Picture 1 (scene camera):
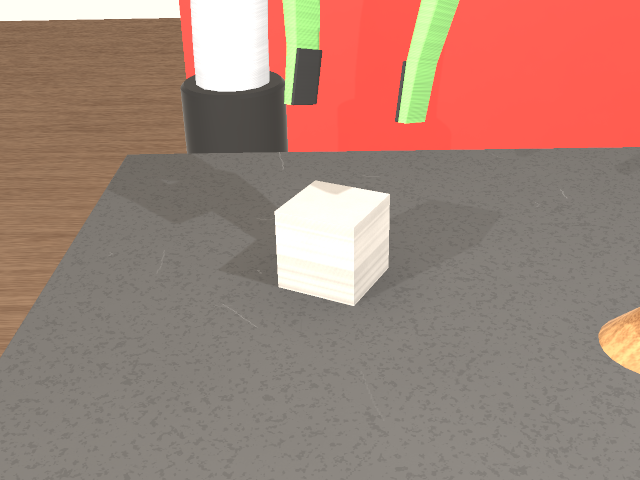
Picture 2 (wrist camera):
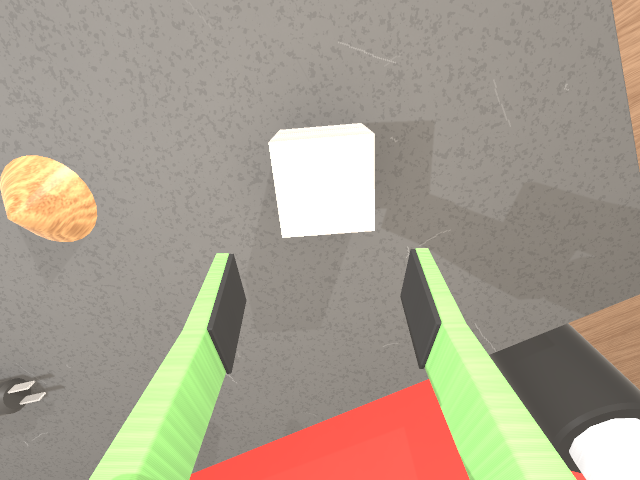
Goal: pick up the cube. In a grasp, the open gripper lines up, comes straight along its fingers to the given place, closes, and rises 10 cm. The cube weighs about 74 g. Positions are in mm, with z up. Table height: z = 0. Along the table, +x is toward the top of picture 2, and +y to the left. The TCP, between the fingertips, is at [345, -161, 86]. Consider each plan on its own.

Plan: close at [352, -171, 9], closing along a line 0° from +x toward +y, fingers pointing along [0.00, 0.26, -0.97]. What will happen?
A finger hits the cube on the way in.

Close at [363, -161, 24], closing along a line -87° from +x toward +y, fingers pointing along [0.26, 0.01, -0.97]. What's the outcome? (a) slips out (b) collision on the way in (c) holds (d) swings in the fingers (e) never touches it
c

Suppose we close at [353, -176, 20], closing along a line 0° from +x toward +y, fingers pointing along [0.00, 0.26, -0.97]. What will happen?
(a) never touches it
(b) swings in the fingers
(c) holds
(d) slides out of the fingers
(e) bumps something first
e

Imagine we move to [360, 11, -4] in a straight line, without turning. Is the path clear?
No.

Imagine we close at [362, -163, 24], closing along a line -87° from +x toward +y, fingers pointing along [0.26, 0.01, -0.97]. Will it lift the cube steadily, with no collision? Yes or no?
Yes

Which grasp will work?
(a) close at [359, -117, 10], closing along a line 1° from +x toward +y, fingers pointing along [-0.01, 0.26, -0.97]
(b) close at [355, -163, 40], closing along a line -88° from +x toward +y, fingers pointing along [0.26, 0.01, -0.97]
(b)
